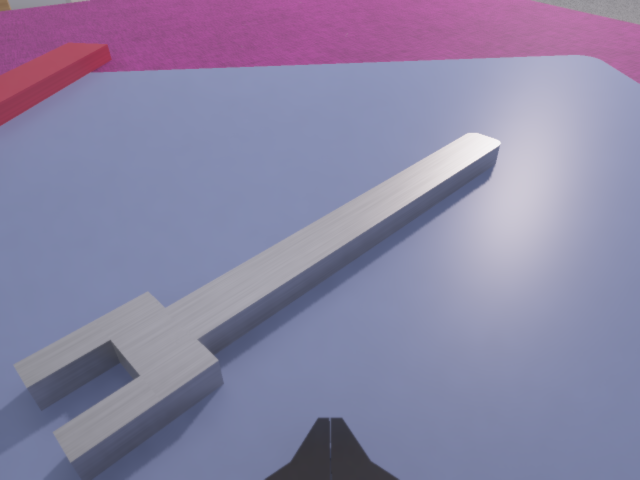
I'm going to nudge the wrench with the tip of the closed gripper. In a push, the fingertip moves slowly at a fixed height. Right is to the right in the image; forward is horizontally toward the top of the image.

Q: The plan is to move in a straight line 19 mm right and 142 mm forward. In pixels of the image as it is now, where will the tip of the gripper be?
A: (361, 181)

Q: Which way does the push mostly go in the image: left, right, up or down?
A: up

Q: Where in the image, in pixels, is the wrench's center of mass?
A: (316, 252)

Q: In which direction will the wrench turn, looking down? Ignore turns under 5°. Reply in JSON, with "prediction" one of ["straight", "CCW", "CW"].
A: {"prediction": "CCW"}

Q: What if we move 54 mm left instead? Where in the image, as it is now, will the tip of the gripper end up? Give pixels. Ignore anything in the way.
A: (153, 425)

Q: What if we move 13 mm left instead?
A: (287, 423)
